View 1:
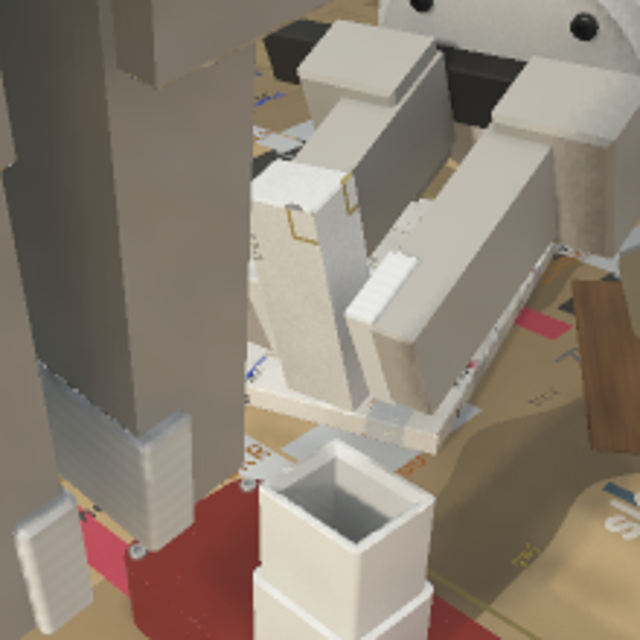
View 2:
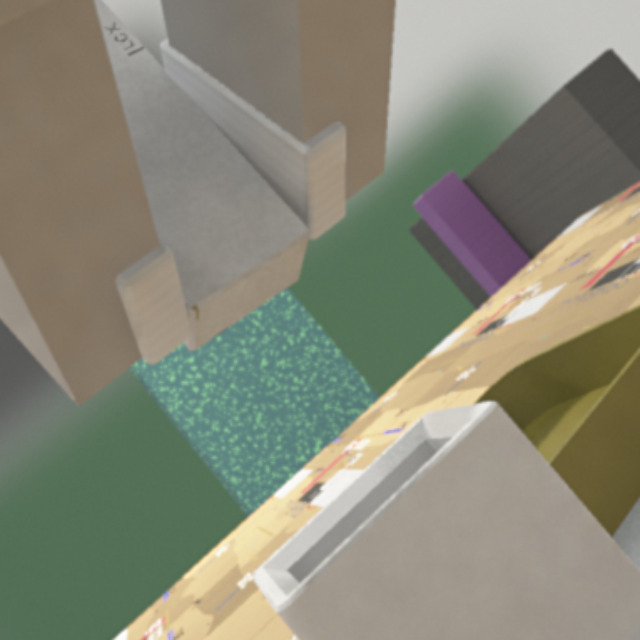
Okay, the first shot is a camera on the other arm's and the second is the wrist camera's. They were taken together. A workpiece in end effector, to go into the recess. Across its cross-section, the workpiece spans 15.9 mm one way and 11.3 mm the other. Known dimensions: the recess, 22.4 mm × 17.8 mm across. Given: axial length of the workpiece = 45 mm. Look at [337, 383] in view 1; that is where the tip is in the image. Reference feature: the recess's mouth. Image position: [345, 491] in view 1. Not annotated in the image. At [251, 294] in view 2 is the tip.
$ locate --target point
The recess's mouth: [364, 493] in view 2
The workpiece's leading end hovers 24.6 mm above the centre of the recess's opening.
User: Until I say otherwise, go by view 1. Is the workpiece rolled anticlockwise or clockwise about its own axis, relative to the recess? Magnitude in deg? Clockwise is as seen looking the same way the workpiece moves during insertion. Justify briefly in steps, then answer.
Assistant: Across its tip, its midline runs from [306, 373] to [368, 394]
Matched to the recess, that would run from [310, 369] to [365, 398]
So it's rolled about 8° anticlockwise
=> anticlockwise, 8°
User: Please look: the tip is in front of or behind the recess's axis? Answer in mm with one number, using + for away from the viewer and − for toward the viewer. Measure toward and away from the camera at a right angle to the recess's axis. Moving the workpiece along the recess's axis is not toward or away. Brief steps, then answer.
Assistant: View 1: tip at [337, 383], recess at [345, 491]
View 2: tip at [251, 294], recess at [364, 493]
Let g be the gap along the axis, d the offset away from view 1's camera, and s the offset to the right in view 1
s ≈ -2.7 mm
In view 1 it looks 21.0 mm out along the axis: 0.77 g + 0.64 d + 0.01 s = 21.0
In view 2 it looks 24.2 mm out along the axis: 0.98 g - 0.11 d - 0.13 s = 24.2
Solving: g = 24.7 mm, d = 3.2 mm
=> 3.2
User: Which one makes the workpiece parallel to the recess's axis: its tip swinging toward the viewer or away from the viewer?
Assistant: toward
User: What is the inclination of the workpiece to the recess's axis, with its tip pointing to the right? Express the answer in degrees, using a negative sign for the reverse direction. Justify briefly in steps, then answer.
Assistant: Tip at [337, 383]
30 mm back along its center line: [309, 257]
If it were straight, that would be at [342, 241]
The difference has a component of 31.3 px to the left
At about 5.71 px/mm, that's 31.3 / 5.71 = 5.5 mm
Its back end leans asin(5.5 / 30) = 11° that way, so its tip points to the right
=> 11
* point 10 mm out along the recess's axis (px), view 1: [347, 453]
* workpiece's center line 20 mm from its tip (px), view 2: [148, 172]
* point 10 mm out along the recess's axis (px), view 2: [305, 421]
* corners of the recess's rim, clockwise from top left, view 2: [276, 557], [415, 427], [464, 421], [298, 579]
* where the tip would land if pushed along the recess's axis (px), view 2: [394, 466]
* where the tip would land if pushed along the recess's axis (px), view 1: [333, 480]
